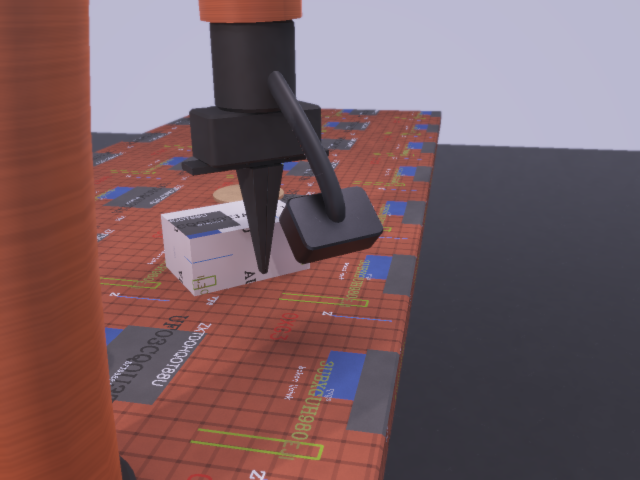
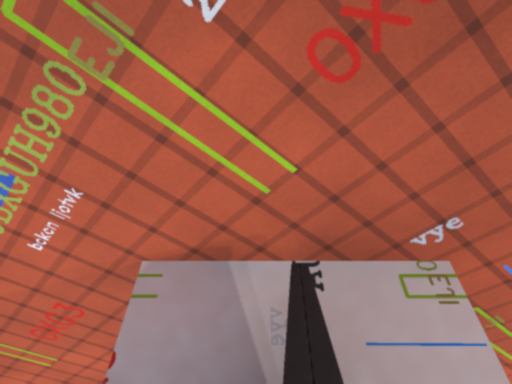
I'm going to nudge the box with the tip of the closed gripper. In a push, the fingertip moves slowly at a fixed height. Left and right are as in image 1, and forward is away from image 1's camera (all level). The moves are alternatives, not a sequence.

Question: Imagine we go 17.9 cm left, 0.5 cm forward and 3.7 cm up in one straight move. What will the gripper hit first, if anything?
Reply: The box

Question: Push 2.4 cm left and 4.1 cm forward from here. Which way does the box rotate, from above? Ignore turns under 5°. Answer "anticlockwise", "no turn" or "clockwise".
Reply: no turn

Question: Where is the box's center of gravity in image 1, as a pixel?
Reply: [235, 241]
